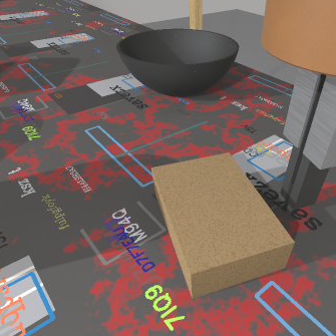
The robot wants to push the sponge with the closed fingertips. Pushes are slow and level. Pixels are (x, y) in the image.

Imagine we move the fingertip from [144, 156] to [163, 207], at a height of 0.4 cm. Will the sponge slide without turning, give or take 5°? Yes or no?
No
